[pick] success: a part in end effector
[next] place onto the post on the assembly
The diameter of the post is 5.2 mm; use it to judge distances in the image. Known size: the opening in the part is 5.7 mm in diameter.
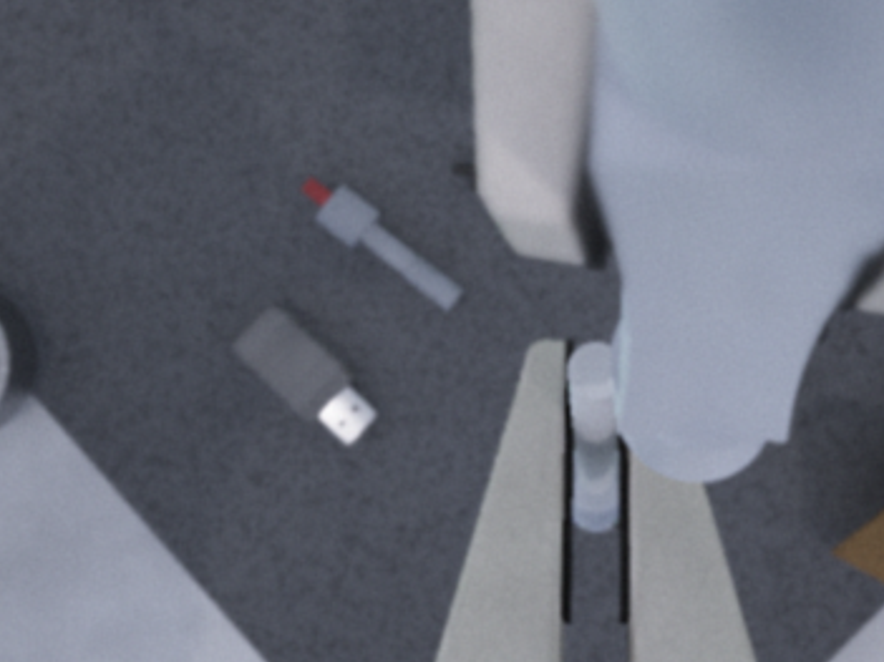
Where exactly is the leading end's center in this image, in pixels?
(693, 401)
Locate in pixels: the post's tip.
(596, 370)
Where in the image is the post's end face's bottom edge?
(596, 398)
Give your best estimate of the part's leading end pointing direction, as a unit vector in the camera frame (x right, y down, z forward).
[0.05, 0.47, 0.88]
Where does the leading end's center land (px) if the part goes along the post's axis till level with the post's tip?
(683, 424)
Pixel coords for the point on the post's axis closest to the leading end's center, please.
(596, 342)
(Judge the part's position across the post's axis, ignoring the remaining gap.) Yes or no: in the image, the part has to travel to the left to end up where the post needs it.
Yes
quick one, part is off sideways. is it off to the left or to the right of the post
to the right
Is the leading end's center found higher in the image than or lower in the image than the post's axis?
Lower
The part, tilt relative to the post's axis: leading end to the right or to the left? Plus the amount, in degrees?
Right, 2 deg
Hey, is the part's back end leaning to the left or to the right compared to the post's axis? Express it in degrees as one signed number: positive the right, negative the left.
-2
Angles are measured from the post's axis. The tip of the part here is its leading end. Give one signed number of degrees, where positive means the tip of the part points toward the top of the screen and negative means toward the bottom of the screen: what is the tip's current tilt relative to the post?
-2
